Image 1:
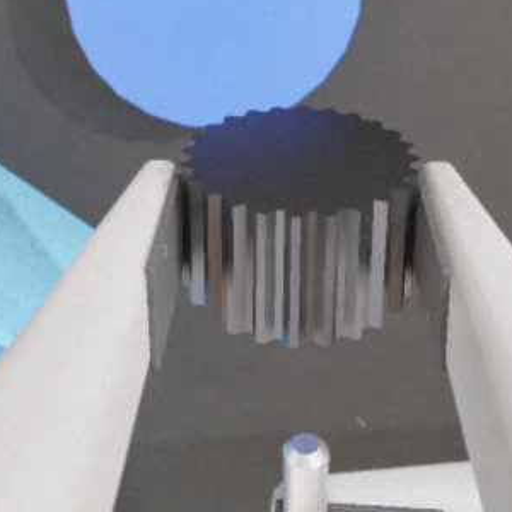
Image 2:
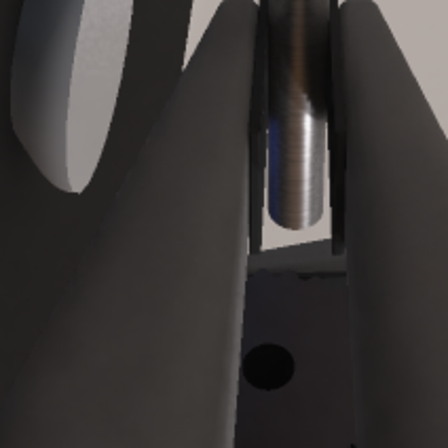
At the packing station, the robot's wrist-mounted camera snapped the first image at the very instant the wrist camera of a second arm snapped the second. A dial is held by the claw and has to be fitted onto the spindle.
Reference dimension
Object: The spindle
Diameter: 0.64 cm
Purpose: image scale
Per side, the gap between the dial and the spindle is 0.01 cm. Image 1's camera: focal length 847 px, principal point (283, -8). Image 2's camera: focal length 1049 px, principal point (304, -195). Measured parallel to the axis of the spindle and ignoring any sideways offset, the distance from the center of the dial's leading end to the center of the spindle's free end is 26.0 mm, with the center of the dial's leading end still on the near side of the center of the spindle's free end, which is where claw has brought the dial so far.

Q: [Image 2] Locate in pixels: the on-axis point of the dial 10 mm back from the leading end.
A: (268, 421)
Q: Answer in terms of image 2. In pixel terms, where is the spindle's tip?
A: (295, 216)
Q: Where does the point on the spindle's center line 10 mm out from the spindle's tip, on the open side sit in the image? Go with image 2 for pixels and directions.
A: (294, 280)
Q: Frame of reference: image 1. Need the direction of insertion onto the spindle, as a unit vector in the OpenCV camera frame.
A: [0.00, 0.96, 0.28]
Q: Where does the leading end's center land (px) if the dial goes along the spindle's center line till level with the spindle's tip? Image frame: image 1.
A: (296, 427)
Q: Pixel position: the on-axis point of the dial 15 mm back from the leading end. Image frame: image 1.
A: (299, 169)
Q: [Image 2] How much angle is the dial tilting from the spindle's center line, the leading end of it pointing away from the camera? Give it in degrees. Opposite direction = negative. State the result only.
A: 1
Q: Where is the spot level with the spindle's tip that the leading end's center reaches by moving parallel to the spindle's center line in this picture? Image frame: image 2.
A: (268, 209)
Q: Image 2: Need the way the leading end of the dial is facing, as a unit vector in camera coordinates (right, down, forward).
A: [0.02, -0.92, -0.39]
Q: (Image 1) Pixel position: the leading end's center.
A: (297, 270)
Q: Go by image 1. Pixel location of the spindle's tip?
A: (305, 443)
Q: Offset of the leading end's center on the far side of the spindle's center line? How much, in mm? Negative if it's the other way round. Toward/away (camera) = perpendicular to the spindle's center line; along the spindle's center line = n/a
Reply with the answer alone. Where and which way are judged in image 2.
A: 1.1
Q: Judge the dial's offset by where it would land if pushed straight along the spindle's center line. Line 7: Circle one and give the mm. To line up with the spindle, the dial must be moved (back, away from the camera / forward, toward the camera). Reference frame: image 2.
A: Forward, toward the camera, 1.1 mm
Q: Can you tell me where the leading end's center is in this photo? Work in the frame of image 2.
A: (268, 366)
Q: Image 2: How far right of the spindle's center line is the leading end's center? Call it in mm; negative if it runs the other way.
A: -3.1
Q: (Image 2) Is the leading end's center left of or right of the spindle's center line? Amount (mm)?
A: left, 3.1 mm
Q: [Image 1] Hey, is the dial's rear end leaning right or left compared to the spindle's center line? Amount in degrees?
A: right, 1 degree
